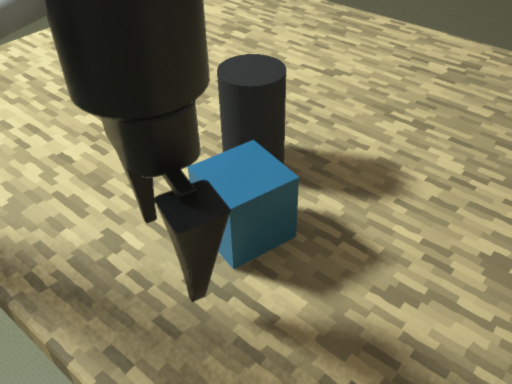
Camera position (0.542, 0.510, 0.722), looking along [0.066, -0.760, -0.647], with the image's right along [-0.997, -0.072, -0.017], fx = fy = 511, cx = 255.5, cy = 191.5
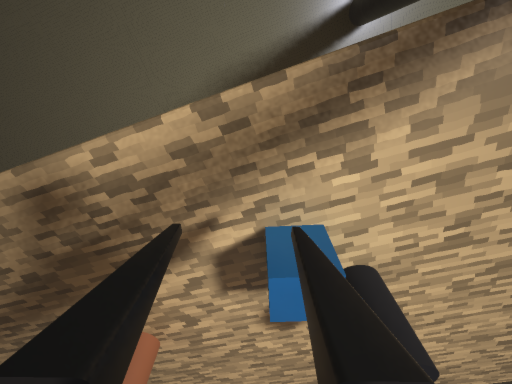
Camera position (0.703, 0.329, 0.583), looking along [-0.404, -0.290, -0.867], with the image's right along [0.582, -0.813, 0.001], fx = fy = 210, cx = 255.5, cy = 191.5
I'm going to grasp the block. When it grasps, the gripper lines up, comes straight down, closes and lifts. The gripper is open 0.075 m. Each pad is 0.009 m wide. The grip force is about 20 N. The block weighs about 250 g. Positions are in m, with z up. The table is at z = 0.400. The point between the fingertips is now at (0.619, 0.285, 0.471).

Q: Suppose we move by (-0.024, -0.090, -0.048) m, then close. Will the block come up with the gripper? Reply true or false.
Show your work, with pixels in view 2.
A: Open fingertips: (263, 252) and (334, 253)
Their height above the table: 0.024 m
Way in: clear.
The fingers overlap it by 0.043 m from their tips.
Width at the pads: 0.065 m
Once gripped, the pads press on it head-on.
Weight: about 250 g
Center of mass: (298, 270), 0.015 m horizontally from the middle of where it's gripped
The pads can hold that.
Answer: true

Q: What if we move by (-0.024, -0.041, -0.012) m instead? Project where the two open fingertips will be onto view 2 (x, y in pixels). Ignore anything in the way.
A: (218, 259) and (308, 261)

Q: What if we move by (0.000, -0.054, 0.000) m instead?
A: (247, 260) and (345, 262)

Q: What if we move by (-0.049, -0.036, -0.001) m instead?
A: (195, 285) and (285, 286)

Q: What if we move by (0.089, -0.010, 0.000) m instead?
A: (274, 128) and (415, 132)

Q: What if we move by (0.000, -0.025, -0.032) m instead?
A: (220, 216) and (308, 218)

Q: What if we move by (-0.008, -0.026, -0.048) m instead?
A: (219, 212) and (300, 214)
